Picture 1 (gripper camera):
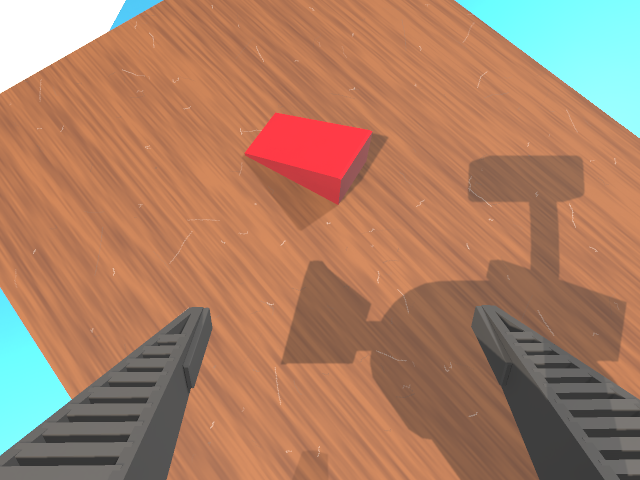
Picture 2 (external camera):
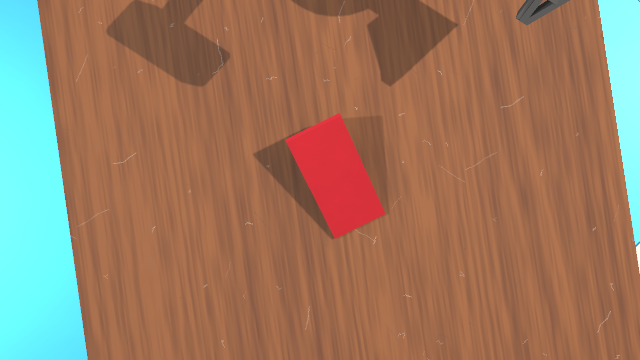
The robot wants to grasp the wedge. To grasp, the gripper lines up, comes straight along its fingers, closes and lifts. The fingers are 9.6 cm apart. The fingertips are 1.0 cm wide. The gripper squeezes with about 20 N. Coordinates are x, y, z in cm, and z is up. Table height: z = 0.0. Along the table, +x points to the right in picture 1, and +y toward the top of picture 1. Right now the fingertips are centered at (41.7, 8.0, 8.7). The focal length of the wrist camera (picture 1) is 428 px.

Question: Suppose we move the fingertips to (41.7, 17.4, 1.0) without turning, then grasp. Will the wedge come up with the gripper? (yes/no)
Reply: no

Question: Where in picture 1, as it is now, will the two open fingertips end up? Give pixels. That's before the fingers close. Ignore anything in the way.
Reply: (253, 188) and (410, 188)

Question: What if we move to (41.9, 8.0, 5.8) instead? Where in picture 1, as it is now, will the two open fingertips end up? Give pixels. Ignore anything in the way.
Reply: (231, 331) and (455, 329)

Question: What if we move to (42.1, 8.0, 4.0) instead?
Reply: (242, 336) and (447, 335)

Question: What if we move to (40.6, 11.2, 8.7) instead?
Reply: (190, 236) and (434, 235)
